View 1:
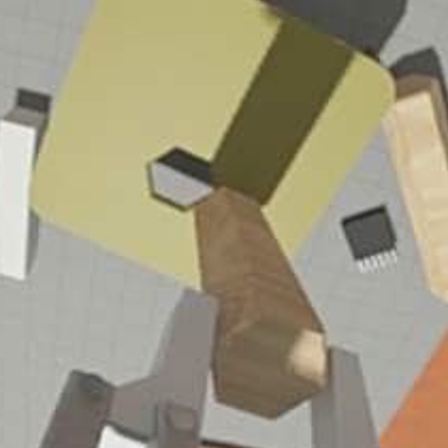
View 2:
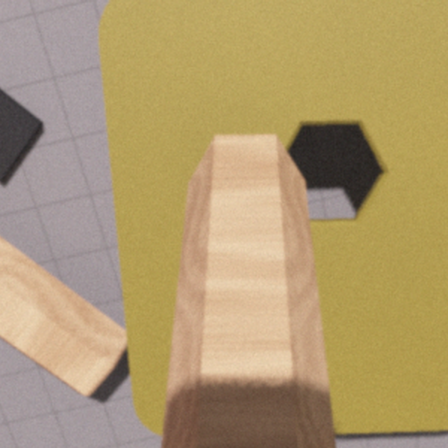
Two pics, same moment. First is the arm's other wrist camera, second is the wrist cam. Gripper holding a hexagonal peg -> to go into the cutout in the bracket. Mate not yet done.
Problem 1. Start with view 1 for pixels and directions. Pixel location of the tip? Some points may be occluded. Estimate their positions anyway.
[226, 221]

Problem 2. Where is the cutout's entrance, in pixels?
[180, 180]

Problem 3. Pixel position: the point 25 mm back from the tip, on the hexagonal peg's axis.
[232, 241]

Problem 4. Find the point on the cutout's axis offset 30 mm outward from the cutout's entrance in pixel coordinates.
[168, 221]

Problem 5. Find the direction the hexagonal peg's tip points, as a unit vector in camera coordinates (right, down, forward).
[-0.16, -0.19, 0.97]

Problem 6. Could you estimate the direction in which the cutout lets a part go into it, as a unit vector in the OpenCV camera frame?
[0.00, -0.46, 0.89]

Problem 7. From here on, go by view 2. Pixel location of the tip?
[246, 179]

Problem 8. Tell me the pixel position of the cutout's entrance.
[329, 174]

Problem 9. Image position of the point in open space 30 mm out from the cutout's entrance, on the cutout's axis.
[345, 200]

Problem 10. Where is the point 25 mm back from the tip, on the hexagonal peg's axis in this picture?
[247, 237]

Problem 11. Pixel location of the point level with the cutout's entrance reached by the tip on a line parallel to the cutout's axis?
[245, 171]

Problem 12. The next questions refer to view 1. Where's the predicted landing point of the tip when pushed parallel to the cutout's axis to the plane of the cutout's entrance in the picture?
[228, 205]

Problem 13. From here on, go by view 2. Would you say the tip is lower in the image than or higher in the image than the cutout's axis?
Higher

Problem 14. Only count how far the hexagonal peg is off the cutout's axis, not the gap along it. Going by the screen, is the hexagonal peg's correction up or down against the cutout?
The correction is down on the screen.

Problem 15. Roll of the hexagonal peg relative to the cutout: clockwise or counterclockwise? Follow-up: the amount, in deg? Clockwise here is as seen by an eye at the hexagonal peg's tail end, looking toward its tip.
0°

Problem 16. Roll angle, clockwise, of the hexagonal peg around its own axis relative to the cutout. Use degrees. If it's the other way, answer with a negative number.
0

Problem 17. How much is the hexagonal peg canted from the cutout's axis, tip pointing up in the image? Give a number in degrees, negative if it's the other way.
18

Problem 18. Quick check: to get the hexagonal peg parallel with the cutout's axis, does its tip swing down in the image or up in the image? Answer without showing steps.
Down

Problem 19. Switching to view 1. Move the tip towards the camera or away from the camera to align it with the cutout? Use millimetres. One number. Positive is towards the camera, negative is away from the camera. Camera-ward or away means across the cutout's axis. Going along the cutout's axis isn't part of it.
6
